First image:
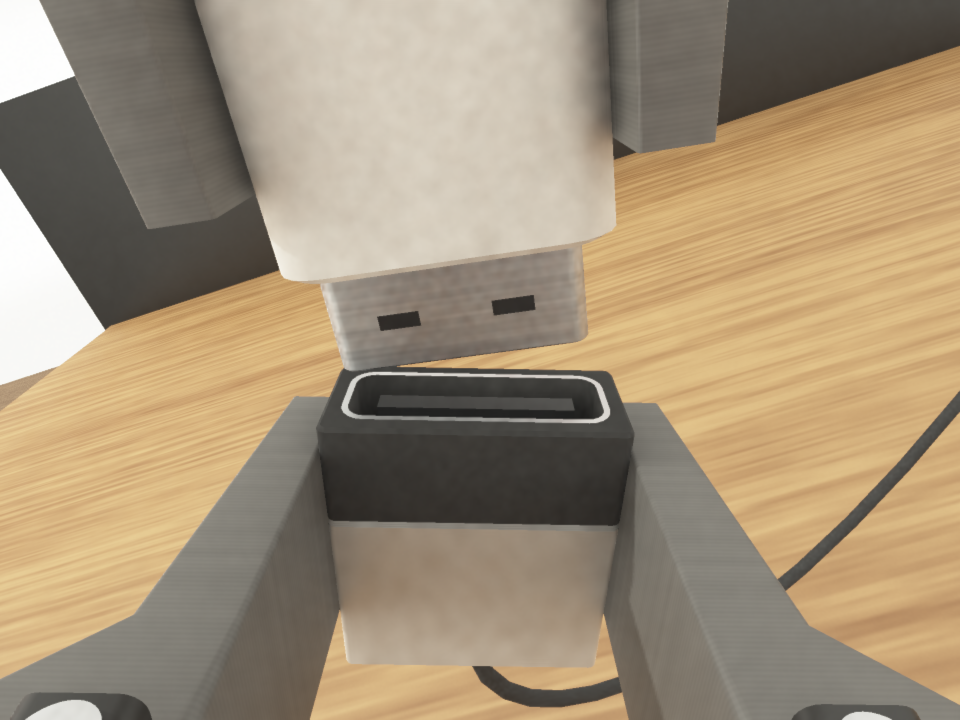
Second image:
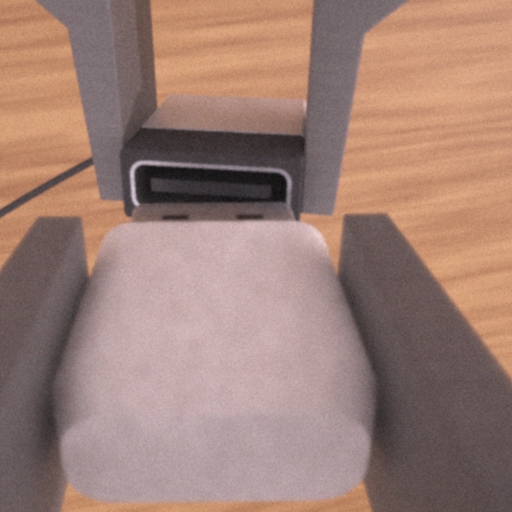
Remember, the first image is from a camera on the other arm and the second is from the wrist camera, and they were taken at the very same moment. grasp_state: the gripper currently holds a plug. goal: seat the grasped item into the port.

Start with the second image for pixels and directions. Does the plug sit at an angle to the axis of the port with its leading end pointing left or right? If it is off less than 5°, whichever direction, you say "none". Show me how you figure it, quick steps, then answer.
Leading end at x=212, y=223
30 mm back along its center line: x=214, y=350
If it were straight, that would be at x=170, y=346
The difference has a component of 42.1 px right
At about 8.59 px/mm, that's 42.1 / 8.59 = 4.9 mm
Its tail end leans asin(4.9 / 30) = 9° that way, so its leading end points left
=> left
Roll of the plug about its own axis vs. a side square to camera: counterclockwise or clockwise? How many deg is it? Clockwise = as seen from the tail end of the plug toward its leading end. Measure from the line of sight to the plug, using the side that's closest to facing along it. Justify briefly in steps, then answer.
Across its leading end, its midline runs from x=134, y=224 to x=291, y=223
Square to the camera, that would run from x=134, y=224 to x=291, y=222
So it's rolled about 0°
=> 0°
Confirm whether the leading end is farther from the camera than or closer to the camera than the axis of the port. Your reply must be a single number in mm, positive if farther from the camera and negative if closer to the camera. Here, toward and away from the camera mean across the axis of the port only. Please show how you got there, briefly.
The second image: leading end at x=212, y=223, port at x=209, y=190
The first image: leading end at x=465, y=341, port at x=476, y=396
Let g be the gap along the axis, d the offset away from the second image's camera, and s the offset to the right in the second image
s ≈ 2.5 mm
In the second image it looks 4.9 mm out along the axis: 0.46 g + 0.89 d - 0.03 s = 4.9
In the first image it looks 5.9 mm out along the axis: 0.85 g + 0.5 d + 0.16 s = 5.9
Solving: g = 4.6 mm, d = 3.2 mm
=> 3.2
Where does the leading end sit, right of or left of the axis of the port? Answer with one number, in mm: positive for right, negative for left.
2.5
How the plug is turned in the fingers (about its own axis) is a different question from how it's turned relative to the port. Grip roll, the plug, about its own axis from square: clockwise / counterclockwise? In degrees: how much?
0°
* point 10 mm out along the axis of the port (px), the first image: x=478, y=309
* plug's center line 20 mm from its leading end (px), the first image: x=430, y=150
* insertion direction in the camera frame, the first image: [-0.02, 0.88, 0.47]
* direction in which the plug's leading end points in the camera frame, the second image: [-0.01, -0.41, 0.91]
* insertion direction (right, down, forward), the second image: [0.16, -0.40, 0.90]
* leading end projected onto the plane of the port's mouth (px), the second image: x=216, y=211
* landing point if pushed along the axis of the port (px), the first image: x=464, y=377
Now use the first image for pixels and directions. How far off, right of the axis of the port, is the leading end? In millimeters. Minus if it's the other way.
-1.3
